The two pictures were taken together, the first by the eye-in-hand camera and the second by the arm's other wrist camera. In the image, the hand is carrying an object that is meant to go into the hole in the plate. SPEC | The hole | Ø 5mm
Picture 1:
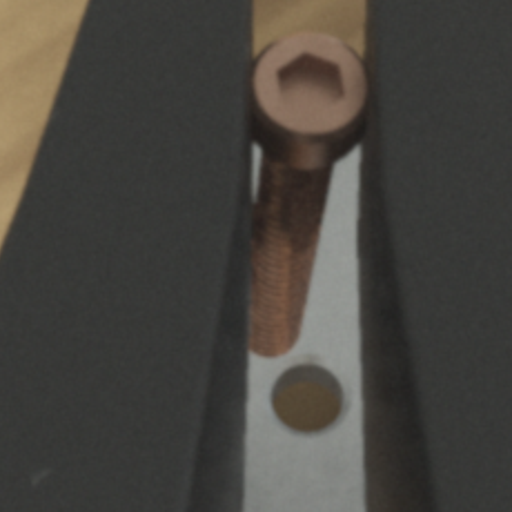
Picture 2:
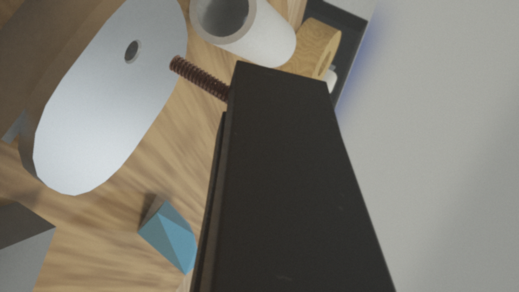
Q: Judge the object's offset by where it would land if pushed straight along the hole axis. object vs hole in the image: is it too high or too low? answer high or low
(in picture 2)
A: high
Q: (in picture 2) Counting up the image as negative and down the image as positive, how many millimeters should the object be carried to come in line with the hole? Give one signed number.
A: +2 mm
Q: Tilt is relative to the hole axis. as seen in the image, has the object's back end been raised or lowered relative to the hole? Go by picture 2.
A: it's been lowered.
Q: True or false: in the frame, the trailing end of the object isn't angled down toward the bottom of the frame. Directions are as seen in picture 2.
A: False
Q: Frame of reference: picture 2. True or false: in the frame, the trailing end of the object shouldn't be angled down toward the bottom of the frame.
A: True
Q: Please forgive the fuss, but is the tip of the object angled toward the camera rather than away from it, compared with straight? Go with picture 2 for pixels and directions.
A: Yes
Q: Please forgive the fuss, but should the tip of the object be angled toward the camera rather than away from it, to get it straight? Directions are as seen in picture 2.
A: No
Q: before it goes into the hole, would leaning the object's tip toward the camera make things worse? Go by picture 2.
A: yes
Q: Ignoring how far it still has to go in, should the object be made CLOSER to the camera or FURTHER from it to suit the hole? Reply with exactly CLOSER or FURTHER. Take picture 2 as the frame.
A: FURTHER
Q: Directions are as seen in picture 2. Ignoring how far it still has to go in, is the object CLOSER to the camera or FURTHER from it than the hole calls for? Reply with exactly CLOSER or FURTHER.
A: CLOSER
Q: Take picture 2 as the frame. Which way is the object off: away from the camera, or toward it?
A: toward
